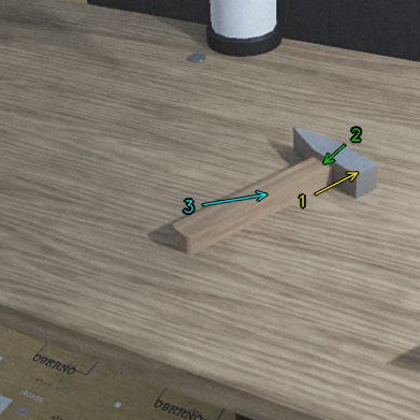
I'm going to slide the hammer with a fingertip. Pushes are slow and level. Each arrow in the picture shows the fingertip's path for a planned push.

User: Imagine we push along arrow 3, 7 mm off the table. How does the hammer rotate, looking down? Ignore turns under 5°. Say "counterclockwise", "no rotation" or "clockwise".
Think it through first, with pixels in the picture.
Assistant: The push goes from (203, 204) to (265, 194).
In the picture, it goes mostly right.
The center of mass is at (328, 167).
The push's line passes below the center of mass.
Pushing right, below the center of mass, turns it counterclockwise.
Answer: counterclockwise
